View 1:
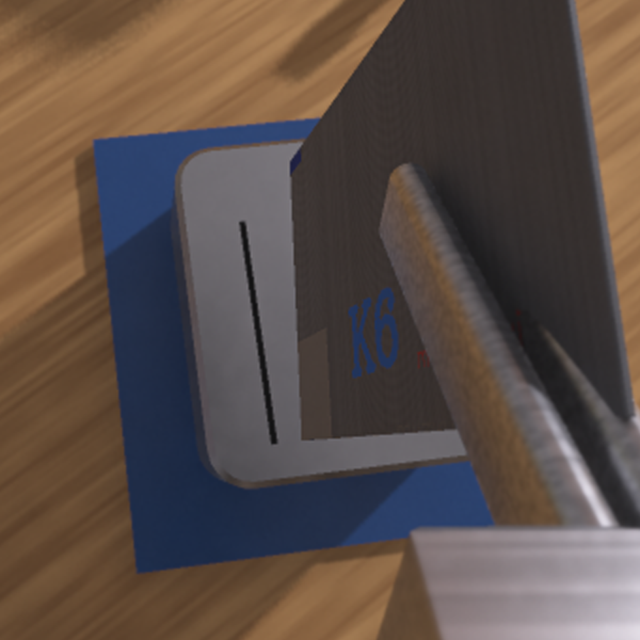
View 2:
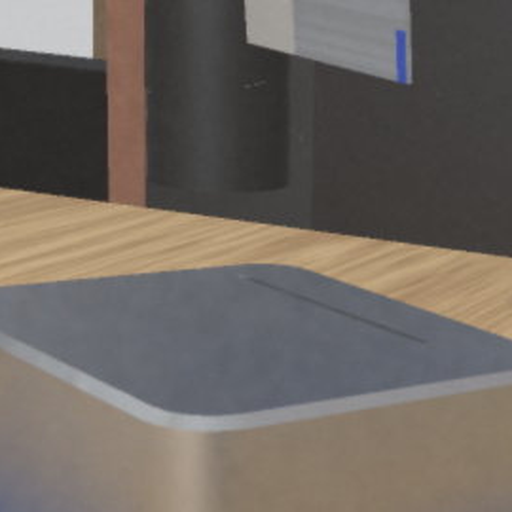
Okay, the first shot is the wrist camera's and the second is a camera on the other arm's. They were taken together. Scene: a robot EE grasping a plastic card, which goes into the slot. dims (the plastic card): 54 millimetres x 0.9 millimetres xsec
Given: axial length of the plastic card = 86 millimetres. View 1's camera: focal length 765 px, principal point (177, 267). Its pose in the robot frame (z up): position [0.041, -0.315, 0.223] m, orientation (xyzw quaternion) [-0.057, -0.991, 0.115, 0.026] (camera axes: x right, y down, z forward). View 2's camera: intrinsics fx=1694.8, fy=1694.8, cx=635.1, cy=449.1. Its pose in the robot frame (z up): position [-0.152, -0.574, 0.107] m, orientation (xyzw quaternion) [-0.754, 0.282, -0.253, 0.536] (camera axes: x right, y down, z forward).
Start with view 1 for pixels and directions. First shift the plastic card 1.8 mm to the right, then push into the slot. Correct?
No. That move goes the wrong way. Tilt the plastic card's back end 5 degrees to the left, pivoting on its bottom. Turn it 7 degrees anticlockwise, as seen from its back end. Shift the plastic card 1.8 mm to the left. Then slide it straight in.
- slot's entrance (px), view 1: (257, 329)
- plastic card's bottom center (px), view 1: (297, 295)
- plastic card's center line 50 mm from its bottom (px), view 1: (404, 215)
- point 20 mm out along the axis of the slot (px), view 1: (270, 315)
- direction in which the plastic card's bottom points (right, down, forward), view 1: [-0.12, 0.24, 0.96]
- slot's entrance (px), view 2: (326, 306)
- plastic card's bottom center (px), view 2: (323, 62)
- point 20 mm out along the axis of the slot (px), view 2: (329, 189)
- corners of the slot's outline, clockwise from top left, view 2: (237, 276), (245, 275), (427, 341), (418, 342)
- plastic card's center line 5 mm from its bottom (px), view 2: (322, 30)
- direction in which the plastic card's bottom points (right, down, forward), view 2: [-0.02, 0.93, 0.35]
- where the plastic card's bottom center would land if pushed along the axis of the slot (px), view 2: (317, 307)
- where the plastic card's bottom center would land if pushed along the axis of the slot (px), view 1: (265, 327)
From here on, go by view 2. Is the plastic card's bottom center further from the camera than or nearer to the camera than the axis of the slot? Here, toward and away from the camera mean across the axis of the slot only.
nearer
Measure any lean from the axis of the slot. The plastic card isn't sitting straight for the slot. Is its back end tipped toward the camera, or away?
Toward
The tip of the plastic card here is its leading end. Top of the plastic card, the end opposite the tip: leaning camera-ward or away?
Camera-ward
